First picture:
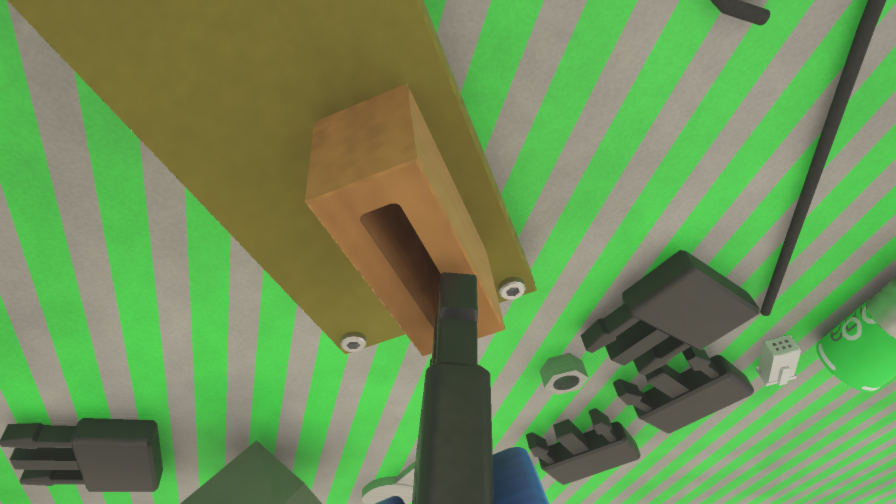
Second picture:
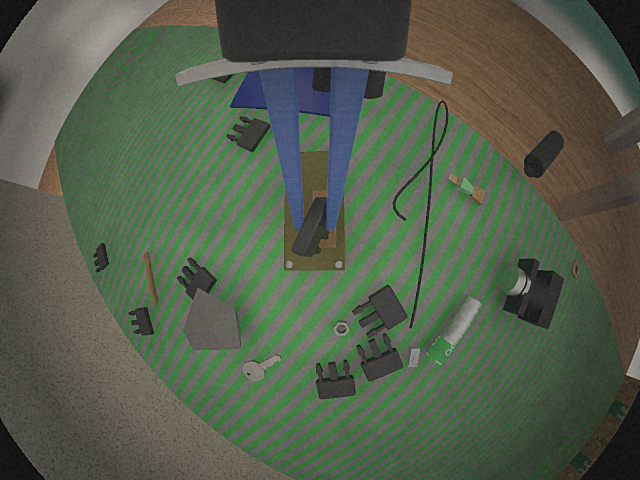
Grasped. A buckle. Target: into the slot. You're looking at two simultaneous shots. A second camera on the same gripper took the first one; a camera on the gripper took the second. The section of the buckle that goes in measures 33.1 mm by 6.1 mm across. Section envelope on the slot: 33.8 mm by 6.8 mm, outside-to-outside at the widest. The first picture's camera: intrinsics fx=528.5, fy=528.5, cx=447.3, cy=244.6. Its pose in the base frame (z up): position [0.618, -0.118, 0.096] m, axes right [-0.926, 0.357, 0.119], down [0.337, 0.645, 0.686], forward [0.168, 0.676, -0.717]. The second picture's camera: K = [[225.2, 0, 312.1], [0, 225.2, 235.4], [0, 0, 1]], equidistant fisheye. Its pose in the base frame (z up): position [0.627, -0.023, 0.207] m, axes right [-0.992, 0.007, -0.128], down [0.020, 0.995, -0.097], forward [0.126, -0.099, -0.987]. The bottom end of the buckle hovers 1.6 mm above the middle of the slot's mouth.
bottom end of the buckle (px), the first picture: (450, 325)
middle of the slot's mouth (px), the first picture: (420, 276)
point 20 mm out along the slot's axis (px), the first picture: (431, 377)
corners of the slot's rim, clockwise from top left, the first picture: (356, 216), (397, 200), (470, 324), (437, 334)
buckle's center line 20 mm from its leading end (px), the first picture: (447, 427)
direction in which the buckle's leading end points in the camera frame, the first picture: [0.03, -0.72, 0.70]
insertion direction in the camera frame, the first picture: [-0.12, -0.69, 0.72]
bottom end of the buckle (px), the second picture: (324, 234)
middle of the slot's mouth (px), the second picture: (324, 217)
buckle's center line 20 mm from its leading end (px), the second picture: (317, 230)
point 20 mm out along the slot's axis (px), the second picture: (321, 212)
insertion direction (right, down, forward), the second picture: [0.13, 0.10, 0.99]
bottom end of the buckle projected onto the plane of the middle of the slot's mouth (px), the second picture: (324, 234)
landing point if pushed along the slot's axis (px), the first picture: (449, 318)

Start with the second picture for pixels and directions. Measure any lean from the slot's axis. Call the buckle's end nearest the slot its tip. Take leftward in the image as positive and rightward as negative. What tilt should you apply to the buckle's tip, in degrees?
8.7°

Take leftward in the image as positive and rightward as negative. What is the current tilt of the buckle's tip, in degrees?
-8.7°

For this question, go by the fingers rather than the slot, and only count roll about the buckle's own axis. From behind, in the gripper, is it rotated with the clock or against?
with

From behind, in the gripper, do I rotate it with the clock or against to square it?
against

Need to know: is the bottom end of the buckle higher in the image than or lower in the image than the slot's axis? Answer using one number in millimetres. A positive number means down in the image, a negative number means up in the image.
13

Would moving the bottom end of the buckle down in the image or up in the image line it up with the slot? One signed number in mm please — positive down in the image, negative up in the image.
-13

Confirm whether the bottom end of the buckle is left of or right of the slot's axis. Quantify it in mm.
0 mm

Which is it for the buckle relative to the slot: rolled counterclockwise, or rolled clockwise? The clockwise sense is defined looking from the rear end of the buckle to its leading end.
clockwise

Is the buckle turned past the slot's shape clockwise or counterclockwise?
clockwise

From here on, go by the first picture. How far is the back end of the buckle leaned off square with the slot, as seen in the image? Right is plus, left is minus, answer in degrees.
-8.7°

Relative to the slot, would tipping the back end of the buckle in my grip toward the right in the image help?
Yes
